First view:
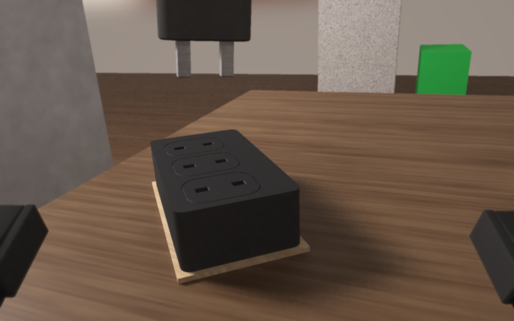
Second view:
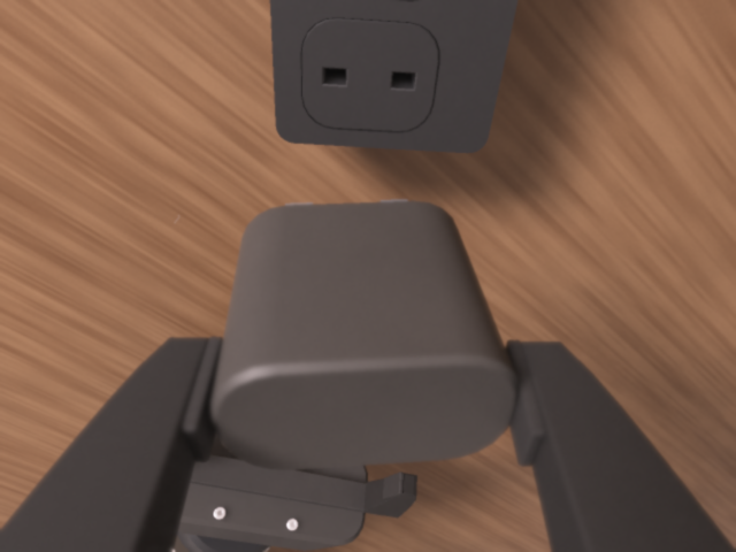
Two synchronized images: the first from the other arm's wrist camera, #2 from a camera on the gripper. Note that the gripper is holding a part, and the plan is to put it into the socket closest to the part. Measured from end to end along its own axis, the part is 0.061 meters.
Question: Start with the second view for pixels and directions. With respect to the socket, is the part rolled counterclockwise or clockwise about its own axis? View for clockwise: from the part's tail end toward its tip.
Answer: Counterclockwise

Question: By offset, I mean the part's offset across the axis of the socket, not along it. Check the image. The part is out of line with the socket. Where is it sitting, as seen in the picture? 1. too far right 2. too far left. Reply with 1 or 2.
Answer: 2

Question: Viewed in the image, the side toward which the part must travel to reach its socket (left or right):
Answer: Right

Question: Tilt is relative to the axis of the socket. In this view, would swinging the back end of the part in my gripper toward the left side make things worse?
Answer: No

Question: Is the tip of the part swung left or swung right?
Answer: It's swung left.

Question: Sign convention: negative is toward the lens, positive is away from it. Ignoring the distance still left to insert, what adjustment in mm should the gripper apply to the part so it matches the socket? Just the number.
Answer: -8.9

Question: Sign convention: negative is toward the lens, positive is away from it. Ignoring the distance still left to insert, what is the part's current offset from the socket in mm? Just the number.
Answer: 8.9

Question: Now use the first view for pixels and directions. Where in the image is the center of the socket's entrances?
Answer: (220, 186)

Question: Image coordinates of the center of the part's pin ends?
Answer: (205, 76)

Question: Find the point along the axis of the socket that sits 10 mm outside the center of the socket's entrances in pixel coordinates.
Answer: (219, 170)

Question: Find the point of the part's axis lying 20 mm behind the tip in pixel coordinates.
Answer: (205, 35)

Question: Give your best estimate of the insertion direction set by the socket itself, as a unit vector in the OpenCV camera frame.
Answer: [0.05, 0.93, 0.36]

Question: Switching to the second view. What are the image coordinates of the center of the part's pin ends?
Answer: (346, 207)

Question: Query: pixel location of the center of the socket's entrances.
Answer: (369, 79)

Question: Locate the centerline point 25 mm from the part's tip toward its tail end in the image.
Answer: (353, 272)

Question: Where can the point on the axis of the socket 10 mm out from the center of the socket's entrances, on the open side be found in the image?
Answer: (369, 89)

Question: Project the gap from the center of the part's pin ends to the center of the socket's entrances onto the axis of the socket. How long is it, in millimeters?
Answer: 65.1 mm

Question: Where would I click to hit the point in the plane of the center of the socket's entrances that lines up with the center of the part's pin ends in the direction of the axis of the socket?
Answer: (352, 105)

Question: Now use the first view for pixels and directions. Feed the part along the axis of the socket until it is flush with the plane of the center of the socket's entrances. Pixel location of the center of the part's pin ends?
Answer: (216, 193)
